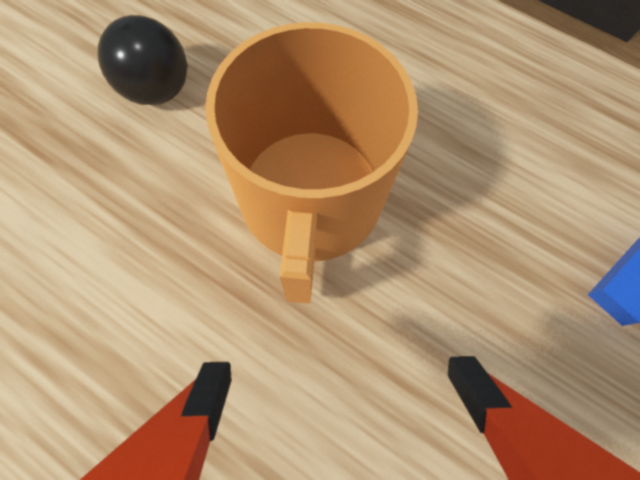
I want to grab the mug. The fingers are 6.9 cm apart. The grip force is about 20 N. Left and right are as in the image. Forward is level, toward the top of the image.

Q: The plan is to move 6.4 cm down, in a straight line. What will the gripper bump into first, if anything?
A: Nothing

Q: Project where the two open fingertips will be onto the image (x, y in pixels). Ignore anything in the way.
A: [256, 374] and [403, 371]

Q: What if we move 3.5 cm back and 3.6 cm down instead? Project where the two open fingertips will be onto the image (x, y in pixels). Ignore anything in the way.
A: [242, 473] and [426, 467]

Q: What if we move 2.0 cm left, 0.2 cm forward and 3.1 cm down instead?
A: [195, 368] and [372, 364]

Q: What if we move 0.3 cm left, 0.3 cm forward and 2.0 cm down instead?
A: [232, 364] and [419, 360]
